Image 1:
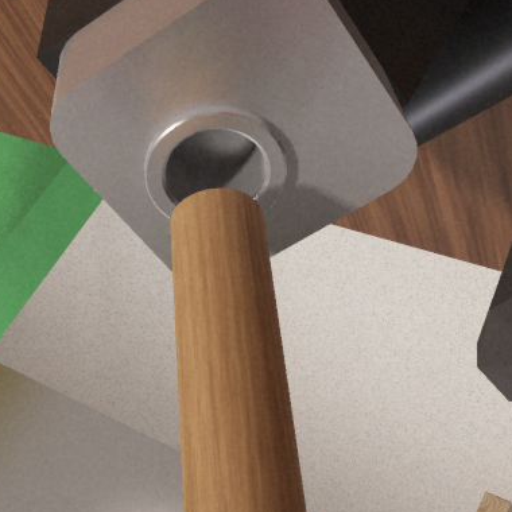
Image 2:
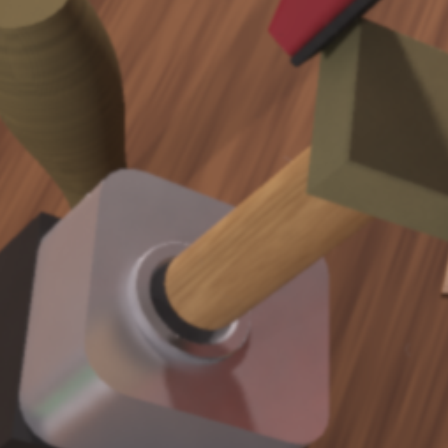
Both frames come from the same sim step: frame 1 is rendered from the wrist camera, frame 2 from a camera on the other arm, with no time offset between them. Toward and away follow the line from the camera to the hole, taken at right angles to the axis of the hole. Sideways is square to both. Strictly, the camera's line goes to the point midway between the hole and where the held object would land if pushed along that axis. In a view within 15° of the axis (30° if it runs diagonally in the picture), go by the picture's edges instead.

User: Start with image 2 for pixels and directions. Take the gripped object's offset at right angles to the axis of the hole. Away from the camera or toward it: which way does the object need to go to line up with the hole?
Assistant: away
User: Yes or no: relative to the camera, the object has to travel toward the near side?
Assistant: No
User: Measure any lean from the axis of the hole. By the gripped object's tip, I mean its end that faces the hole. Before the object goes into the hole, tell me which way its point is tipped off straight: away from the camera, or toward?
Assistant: Away
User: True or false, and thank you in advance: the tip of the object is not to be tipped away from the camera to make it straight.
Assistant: True
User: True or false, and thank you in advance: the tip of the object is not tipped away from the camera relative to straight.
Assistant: False
